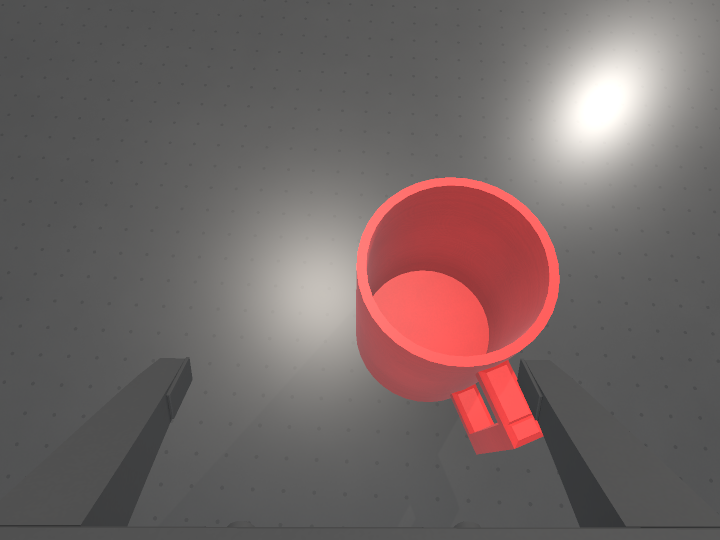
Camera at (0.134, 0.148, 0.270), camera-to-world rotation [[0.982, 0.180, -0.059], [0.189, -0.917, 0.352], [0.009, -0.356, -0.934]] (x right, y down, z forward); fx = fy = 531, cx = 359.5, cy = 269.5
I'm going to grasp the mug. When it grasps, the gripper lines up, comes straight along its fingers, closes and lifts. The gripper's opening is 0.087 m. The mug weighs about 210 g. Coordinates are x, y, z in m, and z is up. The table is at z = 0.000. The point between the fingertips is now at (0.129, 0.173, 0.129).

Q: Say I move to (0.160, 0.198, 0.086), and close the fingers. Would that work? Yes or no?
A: No

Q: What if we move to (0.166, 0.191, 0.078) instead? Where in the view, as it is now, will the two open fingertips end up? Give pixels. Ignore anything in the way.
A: (345, 365) and (585, 366)

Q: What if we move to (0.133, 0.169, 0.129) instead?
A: (200, 385) and (531, 386)

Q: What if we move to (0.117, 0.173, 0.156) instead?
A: (105, 335) and (502, 337)

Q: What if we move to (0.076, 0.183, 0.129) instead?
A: (18, 296) and (331, 298)

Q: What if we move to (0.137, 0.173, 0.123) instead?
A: (226, 377) and (543, 379)

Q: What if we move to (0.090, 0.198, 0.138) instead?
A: (72, 245) and (394, 247)

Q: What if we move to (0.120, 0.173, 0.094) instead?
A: (195, 382) and (461, 383)
